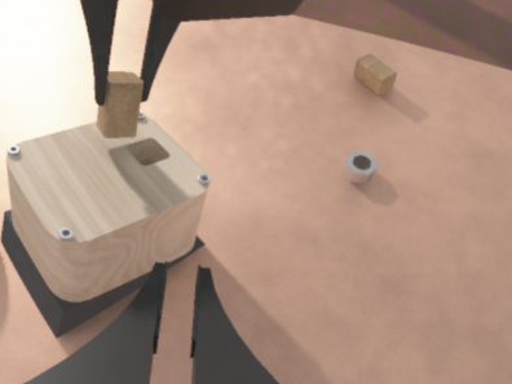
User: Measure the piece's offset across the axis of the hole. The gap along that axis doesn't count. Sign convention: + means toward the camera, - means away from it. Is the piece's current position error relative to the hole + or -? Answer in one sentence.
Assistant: The error is -.
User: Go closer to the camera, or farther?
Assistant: Closer.
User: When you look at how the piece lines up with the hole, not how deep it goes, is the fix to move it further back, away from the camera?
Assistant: No
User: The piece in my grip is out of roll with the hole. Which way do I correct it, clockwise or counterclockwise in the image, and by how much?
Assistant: Counterclockwise, by 14°.
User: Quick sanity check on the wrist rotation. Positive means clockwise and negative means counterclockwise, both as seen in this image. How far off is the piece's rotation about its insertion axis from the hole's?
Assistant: 14°
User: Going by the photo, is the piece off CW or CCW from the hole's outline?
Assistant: It's off 14° CW.
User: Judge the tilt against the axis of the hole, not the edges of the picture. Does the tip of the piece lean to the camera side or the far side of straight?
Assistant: It leans to the camera side, by 12°.
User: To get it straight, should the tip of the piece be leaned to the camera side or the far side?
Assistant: Lean it 12° to the far side.
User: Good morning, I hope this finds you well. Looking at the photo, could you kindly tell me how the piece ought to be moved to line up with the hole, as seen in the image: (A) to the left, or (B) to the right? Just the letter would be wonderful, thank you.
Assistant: B
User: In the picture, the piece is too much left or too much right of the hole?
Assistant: Too much left
